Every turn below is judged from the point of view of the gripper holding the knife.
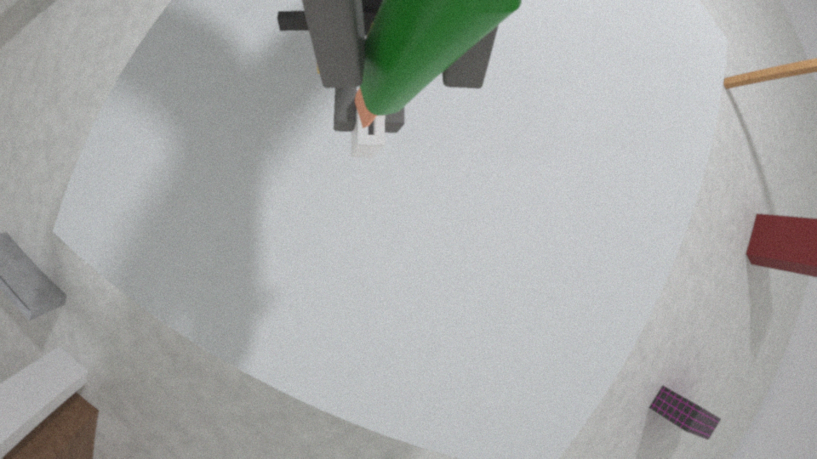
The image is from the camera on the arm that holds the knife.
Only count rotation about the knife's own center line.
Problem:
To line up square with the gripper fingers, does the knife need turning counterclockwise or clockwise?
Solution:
clockwise
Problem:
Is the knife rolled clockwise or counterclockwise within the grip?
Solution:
counterclockwise
